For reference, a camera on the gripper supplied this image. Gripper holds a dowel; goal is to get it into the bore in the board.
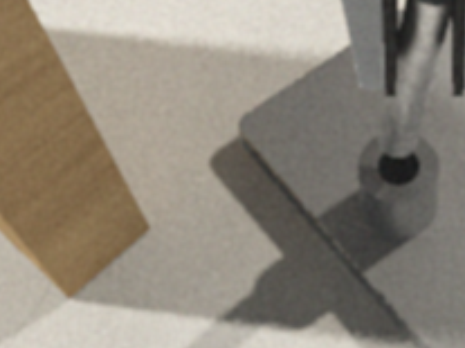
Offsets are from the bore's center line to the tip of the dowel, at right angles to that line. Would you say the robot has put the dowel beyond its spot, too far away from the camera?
Yes
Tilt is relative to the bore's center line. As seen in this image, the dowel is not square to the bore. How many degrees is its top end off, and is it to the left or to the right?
5.8 degrees, to the right
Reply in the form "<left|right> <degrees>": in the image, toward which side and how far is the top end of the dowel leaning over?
right 5.8
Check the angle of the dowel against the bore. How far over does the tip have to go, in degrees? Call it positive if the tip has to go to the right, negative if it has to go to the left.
+5.8°
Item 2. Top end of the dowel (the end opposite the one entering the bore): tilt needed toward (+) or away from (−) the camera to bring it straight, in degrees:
-5.0°
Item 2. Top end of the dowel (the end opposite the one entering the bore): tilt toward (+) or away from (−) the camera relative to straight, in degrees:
5.0°
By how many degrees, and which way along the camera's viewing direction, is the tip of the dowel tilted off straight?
5.0° away from the camera
